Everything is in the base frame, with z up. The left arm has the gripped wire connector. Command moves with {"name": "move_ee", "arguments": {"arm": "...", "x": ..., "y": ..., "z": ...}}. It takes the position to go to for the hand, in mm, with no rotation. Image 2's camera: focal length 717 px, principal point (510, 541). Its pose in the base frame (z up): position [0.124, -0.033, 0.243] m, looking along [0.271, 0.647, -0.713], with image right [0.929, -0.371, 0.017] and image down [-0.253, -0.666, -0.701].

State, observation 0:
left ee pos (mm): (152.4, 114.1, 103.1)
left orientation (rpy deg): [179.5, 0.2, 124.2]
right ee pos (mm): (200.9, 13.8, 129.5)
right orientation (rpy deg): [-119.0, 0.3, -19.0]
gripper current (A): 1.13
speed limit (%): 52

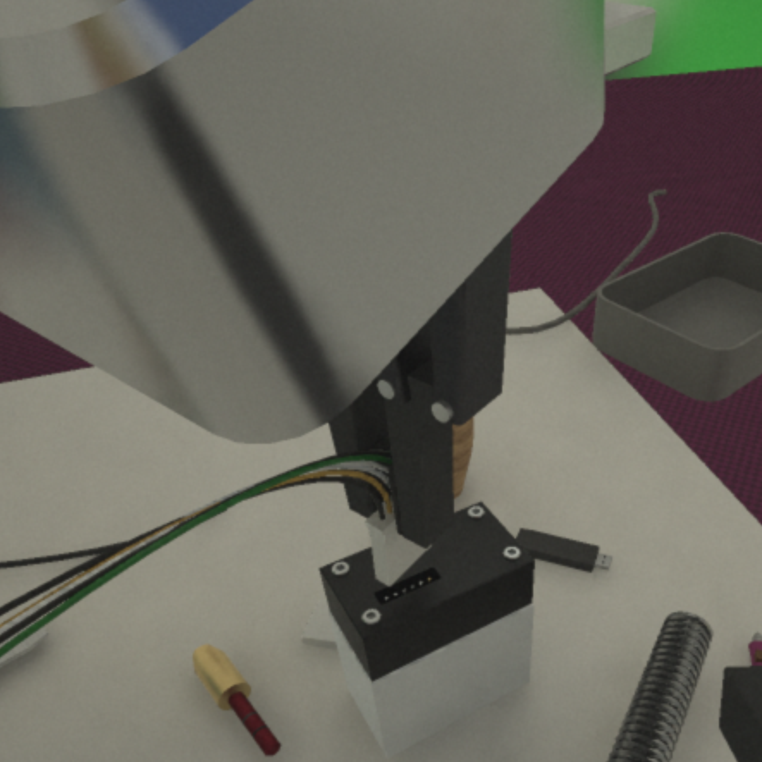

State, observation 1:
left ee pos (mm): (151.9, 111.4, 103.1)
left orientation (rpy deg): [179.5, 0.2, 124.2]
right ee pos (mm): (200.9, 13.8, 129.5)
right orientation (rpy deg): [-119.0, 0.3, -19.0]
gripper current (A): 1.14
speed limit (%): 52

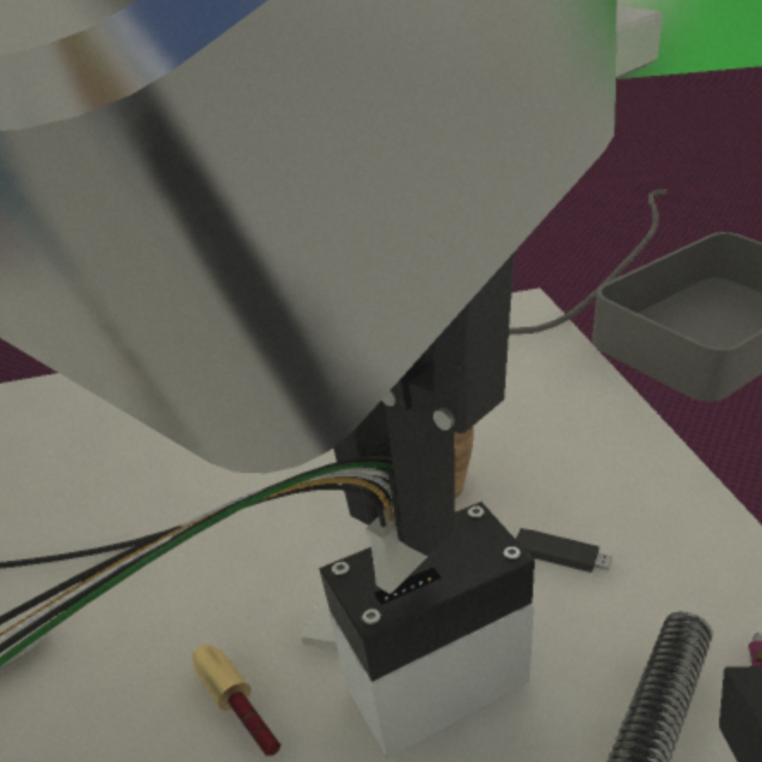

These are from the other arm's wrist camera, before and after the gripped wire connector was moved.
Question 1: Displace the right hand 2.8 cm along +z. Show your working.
Now at (200.9, 13.8, 129.5)
Move by (0.0, 0.0, 28.0)
x: 200.9 + 0.0 = 200.9
y: 13.8 + 0.0 = 13.8
z: 129.5 + 28.0 = 157.5
Final answer: {"name": "move_ee", "arguments": {"arm": "right", "x": 200.9, "y": 13.8, "z": 157.5}}
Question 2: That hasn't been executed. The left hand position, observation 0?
(152.4, 114.1, 103.1)
